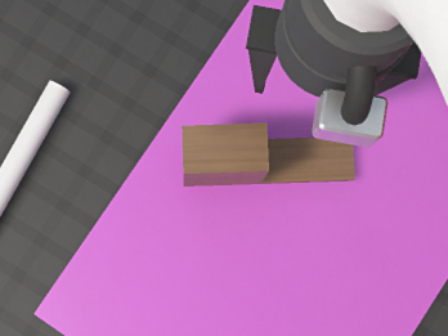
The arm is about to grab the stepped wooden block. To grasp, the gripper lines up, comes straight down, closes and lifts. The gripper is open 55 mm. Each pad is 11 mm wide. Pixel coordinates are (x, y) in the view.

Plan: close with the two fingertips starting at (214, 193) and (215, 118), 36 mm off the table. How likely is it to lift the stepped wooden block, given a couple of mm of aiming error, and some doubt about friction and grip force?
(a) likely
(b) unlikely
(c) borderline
a
